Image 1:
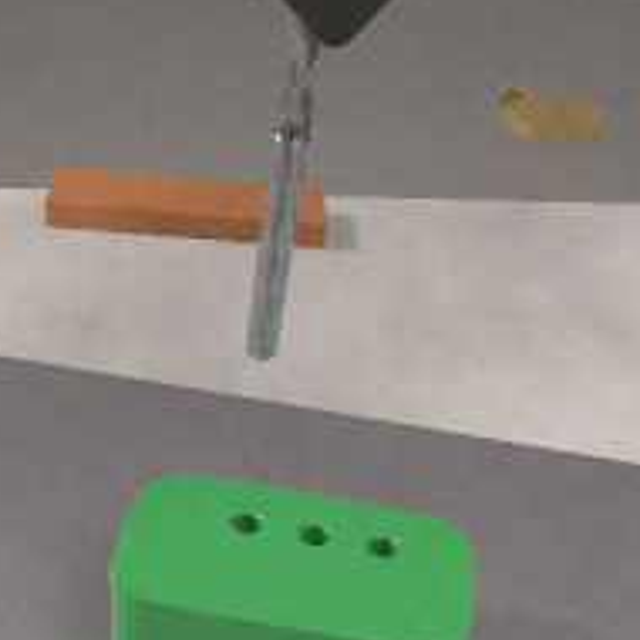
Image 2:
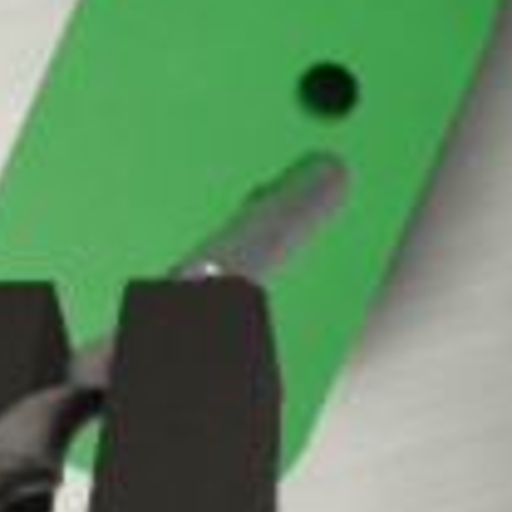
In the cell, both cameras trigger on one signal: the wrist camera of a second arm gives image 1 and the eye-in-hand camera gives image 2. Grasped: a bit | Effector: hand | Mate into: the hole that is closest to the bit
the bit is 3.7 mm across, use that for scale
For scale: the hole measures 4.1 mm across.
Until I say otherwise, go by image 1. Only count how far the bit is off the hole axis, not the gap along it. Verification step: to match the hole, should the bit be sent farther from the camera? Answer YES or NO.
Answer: NO
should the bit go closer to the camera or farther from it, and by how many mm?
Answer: closer to the camera, 2.2 mm
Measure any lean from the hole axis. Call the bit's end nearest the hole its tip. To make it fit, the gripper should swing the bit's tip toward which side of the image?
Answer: Right
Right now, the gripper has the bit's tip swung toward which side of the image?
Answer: Left
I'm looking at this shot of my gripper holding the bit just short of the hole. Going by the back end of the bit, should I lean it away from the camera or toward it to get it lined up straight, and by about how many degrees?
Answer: Away from the camera, 7°
